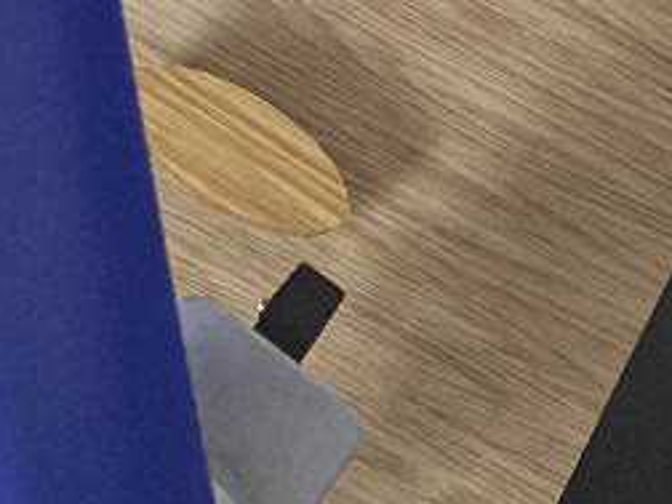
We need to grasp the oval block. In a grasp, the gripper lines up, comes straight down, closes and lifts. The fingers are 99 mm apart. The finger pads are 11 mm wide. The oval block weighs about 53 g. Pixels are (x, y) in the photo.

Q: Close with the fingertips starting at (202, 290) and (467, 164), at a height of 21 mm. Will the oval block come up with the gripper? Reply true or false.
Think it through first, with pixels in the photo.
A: Way in: clear.
The fingers overlap it by 15 mm from their tips.
They only catch its edge, so the first finger pushes it aside.
Answer: false
